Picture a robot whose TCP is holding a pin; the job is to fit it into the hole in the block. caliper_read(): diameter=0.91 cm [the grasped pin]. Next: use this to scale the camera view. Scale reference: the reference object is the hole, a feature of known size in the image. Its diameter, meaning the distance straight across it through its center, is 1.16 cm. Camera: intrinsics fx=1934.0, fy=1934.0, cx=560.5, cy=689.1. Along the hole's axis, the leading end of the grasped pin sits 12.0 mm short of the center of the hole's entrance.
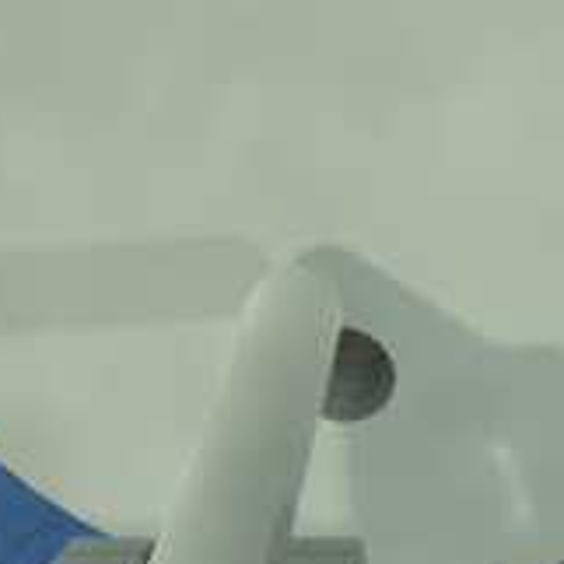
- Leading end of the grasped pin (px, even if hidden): (296, 310)
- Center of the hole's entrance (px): (340, 375)
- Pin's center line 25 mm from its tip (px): (267, 402)
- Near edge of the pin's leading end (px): (304, 273)
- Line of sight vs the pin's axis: 19.1°
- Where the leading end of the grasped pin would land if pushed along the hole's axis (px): (310, 253)
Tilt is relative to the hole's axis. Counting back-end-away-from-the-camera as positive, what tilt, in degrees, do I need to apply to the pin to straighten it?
10.0 degrees
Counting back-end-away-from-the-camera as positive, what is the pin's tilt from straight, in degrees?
-10.0 degrees
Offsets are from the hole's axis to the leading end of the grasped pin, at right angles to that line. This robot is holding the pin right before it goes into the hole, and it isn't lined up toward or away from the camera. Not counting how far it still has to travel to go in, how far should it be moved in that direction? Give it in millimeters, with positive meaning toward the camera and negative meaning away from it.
-13.0 mm
